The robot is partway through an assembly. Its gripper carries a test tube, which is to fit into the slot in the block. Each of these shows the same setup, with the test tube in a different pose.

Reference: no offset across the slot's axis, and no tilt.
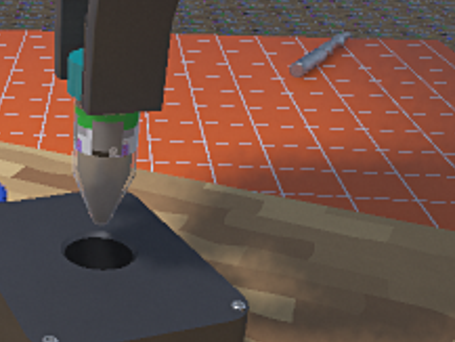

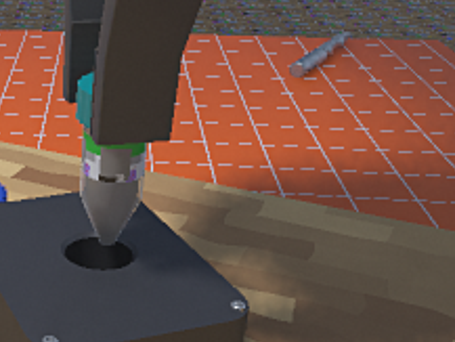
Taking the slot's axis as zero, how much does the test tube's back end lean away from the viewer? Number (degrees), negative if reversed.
-2.2
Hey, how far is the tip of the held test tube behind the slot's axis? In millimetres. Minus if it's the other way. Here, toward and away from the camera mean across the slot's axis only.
1.2
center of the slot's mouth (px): (99, 249)
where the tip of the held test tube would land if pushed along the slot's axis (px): (106, 248)
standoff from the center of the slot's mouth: 2.9 mm

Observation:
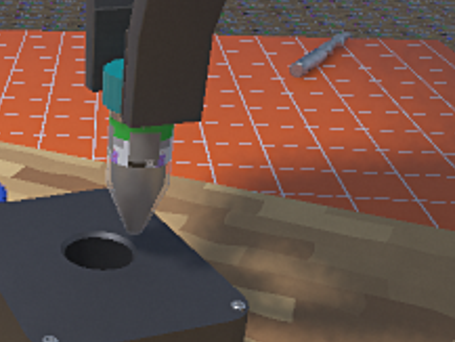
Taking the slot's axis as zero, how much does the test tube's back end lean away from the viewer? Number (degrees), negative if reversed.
0.1
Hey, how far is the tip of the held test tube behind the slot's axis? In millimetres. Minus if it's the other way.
2.9
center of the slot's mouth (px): (99, 249)
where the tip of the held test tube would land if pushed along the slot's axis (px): (132, 248)
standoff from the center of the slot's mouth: 7.0 mm

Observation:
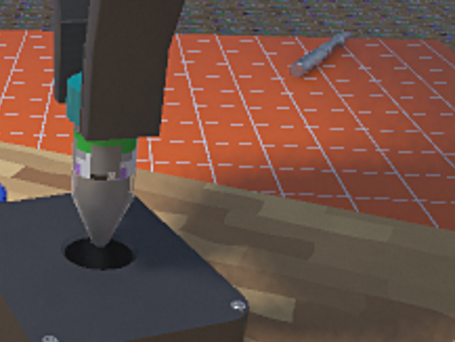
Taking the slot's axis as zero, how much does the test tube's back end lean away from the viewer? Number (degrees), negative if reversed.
0.1
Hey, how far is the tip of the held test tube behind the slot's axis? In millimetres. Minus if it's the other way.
-0.1
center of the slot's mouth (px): (99, 249)
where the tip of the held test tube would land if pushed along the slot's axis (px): (99, 250)
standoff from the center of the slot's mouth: 3.0 mm

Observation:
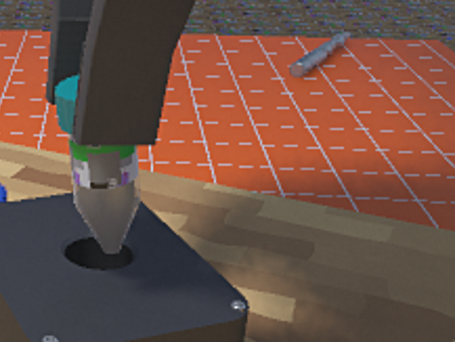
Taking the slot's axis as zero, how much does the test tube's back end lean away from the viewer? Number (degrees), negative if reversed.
-2.3
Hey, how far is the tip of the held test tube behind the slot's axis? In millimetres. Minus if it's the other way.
-11.4
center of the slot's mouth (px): (99, 249)
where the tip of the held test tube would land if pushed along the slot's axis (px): (110, 267)
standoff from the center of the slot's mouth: 6.9 mm

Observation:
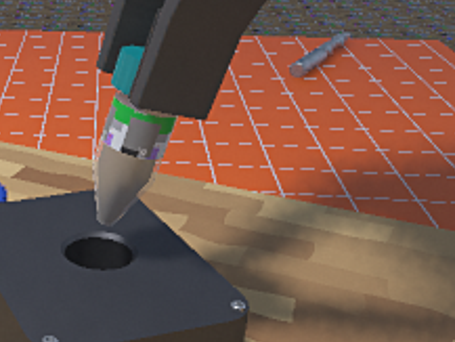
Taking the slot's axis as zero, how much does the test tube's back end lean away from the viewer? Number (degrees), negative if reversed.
4.6
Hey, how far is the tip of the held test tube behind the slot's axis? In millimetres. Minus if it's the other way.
-2.7
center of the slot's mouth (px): (99, 249)
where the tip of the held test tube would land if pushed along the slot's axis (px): (103, 254)
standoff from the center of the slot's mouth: 12.7 mm

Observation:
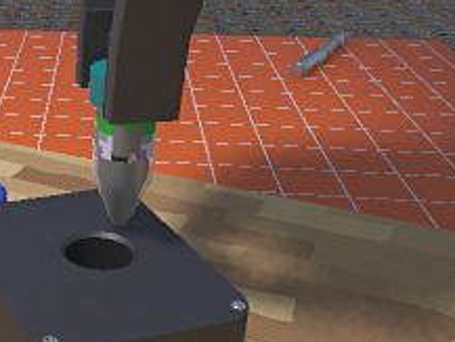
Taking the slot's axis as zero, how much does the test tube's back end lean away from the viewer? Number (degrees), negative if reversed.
0.0
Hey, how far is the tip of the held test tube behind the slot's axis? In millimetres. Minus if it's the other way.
17.0
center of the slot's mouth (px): (99, 249)
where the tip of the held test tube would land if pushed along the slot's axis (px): (118, 228)
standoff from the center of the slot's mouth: 2.6 mm

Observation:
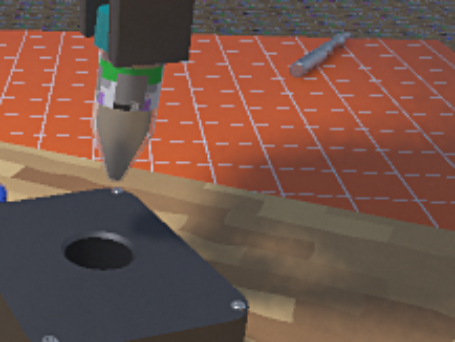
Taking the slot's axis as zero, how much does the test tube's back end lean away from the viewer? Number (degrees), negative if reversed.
1.9
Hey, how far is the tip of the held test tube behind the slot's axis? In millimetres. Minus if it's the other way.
8.9
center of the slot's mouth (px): (99, 249)
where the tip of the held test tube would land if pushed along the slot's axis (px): (110, 238)
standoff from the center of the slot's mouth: 23.7 mm
